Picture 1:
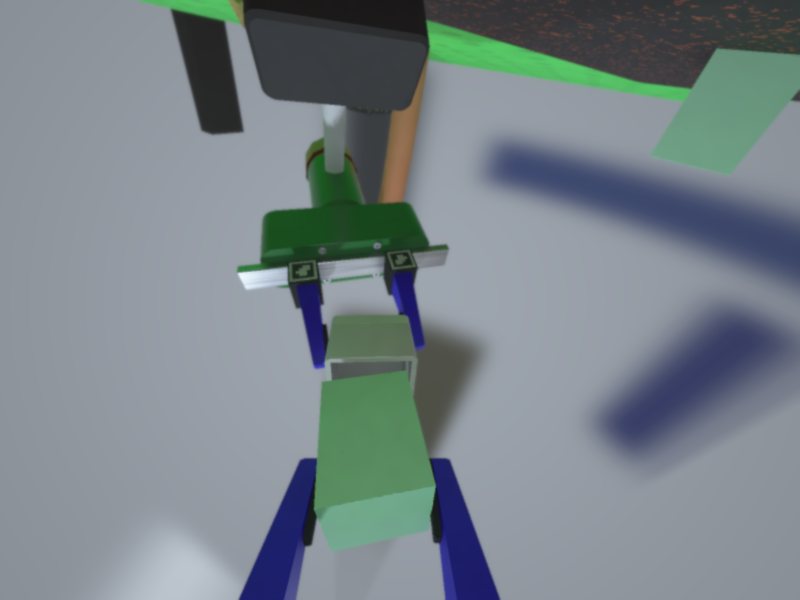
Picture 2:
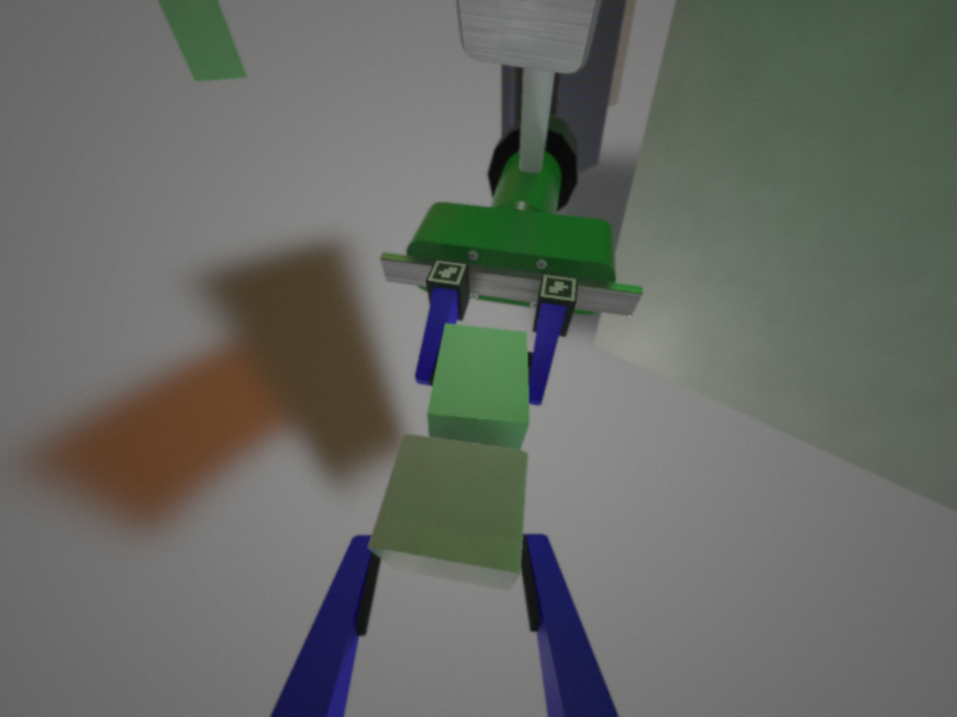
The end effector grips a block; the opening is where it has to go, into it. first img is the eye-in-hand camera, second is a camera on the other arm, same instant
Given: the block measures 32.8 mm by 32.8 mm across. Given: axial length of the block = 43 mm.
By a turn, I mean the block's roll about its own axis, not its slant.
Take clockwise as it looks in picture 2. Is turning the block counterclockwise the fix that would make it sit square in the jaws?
Yes
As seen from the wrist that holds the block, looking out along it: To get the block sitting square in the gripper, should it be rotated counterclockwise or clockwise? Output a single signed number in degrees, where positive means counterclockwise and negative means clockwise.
-4
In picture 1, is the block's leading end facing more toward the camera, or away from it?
Away
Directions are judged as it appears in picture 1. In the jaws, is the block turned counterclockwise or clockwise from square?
Counterclockwise
